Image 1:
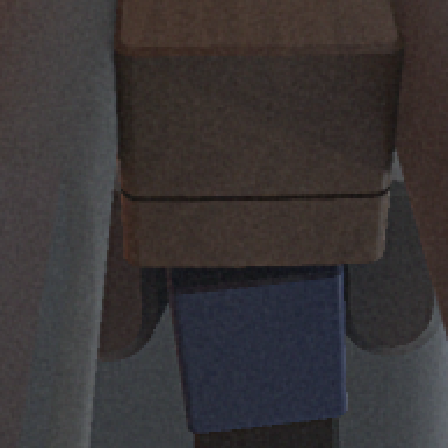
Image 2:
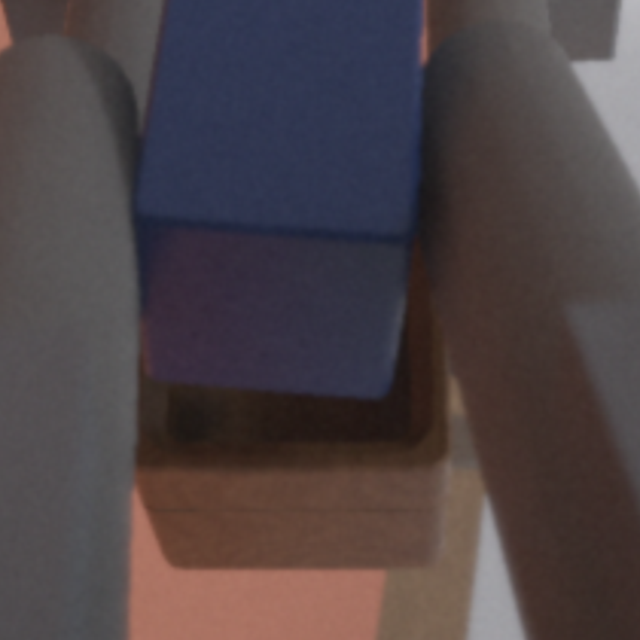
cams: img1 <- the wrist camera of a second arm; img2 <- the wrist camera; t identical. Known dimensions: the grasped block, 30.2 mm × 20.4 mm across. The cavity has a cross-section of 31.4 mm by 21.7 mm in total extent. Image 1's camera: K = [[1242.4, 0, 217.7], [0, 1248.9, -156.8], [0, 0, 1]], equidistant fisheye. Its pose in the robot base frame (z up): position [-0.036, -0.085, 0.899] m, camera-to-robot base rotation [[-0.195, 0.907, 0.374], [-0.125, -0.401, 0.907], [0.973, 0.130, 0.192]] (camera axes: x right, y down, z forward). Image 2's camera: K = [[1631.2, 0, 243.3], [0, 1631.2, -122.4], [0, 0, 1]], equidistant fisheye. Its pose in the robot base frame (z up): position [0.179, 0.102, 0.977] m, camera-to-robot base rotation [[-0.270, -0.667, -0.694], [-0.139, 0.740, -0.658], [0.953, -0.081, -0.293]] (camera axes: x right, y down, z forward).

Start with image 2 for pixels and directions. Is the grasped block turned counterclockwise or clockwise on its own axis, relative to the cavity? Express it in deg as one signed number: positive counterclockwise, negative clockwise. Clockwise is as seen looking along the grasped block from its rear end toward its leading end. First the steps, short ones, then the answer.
Across its leading end, its midline runs from (171, 232) to (390, 248)
Matched to the cavity, that would run from (171, 237) to (390, 243)
So it's rolled about 3° clockwise
=> -3

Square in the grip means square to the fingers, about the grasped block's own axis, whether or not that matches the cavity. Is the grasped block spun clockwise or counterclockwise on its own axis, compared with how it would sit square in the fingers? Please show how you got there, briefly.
Across its leading end, its midline runs from (171, 232) to (390, 248)
Square in the fingers, that would run from (170, 244) to (390, 236)
So it's rolled about 8° clockwise
=> clockwise

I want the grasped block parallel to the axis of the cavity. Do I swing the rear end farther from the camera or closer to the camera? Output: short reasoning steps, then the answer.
If it were straight, the grasped block would be seen about 30° from end-on
It's seen about 32° from end-on
Its rear end leans 32 - 30 = 2° farther from the camera, so its leading end points closer to the camera
=> closer

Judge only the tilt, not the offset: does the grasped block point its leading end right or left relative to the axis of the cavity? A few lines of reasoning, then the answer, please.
Leading end at (280, 241)
20 mm back along its center line: (285, 105)
If it were straight, that would be at (265, 115)
The difference has a component of 21.8 px right
At about 12.85 px/mm, that's 21.8 / 12.85 = 1.7 mm
Its rear end leans asin(1.7 / 20) = 5° that way, so its leading end points left
=> left

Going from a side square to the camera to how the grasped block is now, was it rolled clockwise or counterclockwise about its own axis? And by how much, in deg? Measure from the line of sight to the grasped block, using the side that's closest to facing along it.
clockwise, 3°
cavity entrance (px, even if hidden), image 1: (248, 160)
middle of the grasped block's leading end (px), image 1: (244, 203)
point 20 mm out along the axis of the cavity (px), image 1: (245, 279)
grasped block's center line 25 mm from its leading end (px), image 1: (256, 346)
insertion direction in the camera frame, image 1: [0.00, -0.91, -0.40]
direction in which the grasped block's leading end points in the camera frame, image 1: [-0.08, -0.93, -0.36]
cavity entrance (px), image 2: (289, 277)
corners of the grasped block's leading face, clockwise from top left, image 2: (190, 101), (396, 116), (383, 395), (150, 377)
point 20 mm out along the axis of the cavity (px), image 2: (275, 161)
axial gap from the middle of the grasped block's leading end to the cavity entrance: 6.9 mm
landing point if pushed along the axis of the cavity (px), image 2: (285, 277)
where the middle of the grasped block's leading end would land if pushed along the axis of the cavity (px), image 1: (244, 160)
